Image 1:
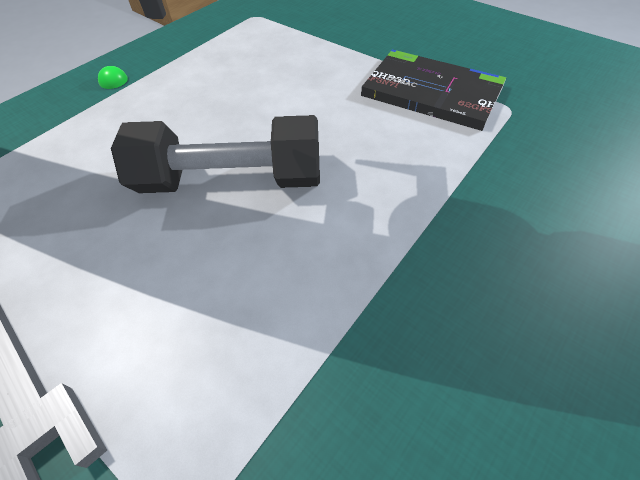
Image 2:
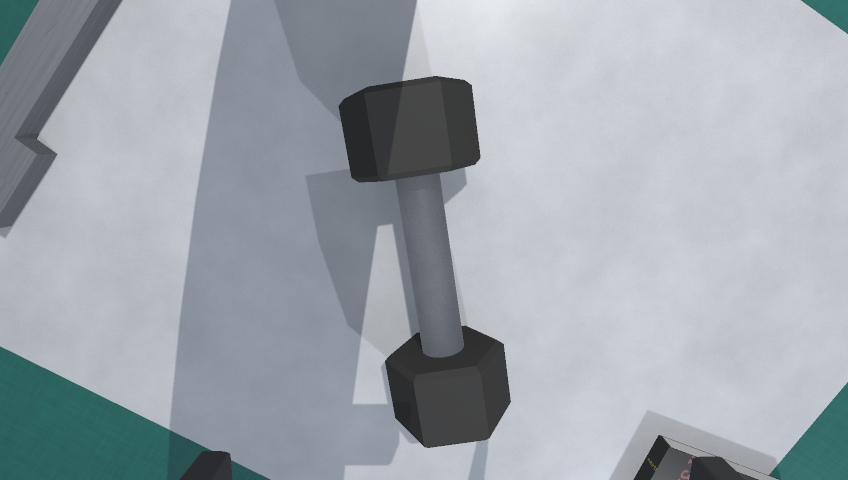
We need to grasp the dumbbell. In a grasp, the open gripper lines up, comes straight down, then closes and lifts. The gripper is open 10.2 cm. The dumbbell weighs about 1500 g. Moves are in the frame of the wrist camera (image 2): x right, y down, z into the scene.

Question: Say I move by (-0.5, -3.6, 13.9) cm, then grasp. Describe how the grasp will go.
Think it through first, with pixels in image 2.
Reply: Open fingertips: (334, 267) and (524, 270)
Their height above the table: 3.7 cm
Way in: clear.
The fingers overlap it by 0.5 cm from their tips.
They meet a corner or a slope.
That's too steep for friction to hold.
Answer: It slips out of the fingers as they lift.

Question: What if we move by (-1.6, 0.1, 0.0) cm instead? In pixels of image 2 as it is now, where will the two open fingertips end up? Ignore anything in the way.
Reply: (157, 474) and (616, 478)

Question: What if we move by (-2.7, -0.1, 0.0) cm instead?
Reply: (108, 466) and (568, 471)
